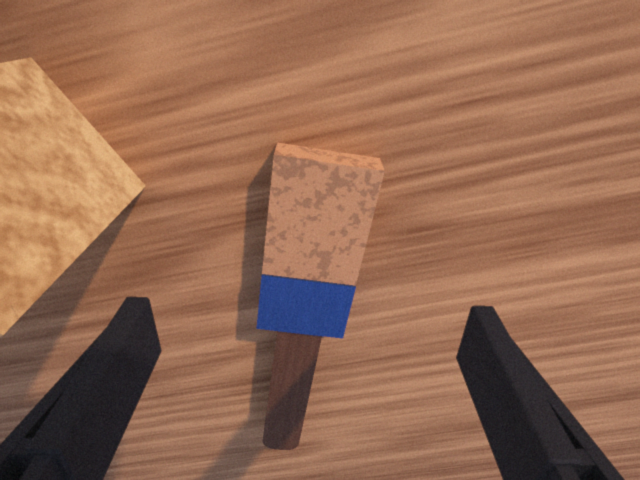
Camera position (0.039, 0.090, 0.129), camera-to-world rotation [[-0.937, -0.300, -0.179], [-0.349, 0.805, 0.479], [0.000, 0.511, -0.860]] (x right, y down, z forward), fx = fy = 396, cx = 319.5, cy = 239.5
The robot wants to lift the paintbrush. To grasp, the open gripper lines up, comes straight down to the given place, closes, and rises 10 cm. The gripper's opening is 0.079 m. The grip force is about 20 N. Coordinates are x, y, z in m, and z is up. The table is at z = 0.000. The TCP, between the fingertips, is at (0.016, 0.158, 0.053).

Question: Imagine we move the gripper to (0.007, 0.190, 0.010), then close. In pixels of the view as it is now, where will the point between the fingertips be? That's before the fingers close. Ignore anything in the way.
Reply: (308, 317)

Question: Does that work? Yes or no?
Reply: Yes

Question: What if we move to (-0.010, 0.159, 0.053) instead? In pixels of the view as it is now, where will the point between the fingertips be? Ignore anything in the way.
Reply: (403, 356)

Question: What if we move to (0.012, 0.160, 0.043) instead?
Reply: (323, 315)
